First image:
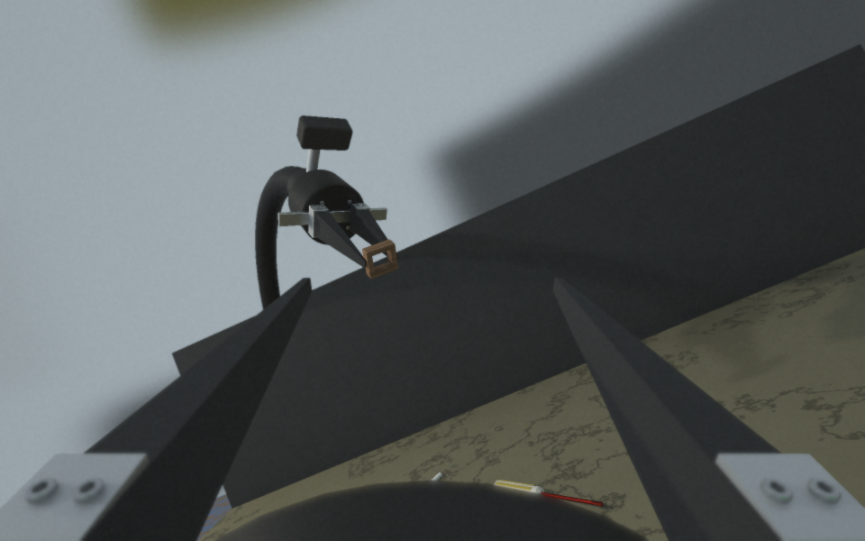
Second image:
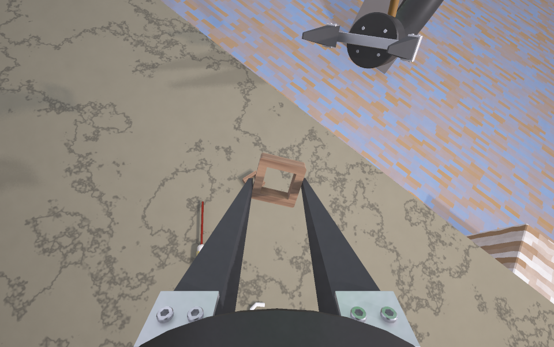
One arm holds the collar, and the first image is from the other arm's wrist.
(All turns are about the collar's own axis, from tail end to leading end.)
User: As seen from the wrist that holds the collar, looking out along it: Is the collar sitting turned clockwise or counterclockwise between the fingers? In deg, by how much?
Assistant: clockwise, 15 degrees
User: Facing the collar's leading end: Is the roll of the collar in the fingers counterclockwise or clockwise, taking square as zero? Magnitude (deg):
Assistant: counterclockwise, 15 degrees
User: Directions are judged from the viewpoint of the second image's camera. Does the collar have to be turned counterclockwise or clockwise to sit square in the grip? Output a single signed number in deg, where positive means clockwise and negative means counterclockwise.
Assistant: -15
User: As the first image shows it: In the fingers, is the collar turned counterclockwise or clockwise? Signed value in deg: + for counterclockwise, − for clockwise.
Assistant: 15
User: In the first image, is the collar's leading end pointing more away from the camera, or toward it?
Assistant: toward
